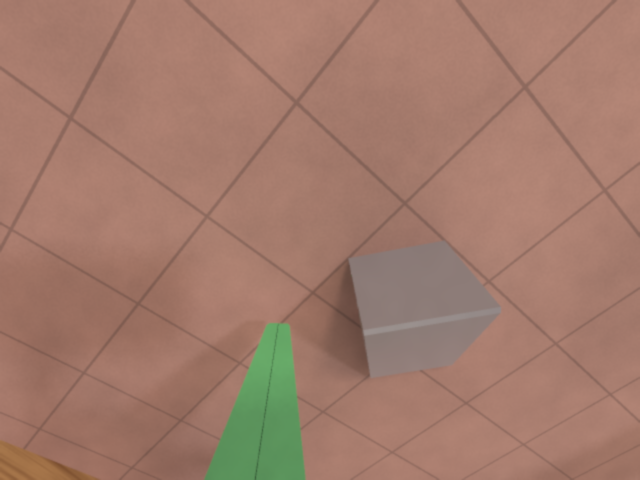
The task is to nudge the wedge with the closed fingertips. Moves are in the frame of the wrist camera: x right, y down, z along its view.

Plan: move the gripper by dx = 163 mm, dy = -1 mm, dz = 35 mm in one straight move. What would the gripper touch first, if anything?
The wedge

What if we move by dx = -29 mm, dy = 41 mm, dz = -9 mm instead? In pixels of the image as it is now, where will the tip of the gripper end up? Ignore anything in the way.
[189, 457]

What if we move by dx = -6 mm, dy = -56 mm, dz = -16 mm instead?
[252, 163]

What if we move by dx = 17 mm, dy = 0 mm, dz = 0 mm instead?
[326, 327]

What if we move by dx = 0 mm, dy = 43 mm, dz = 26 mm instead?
[286, 409]
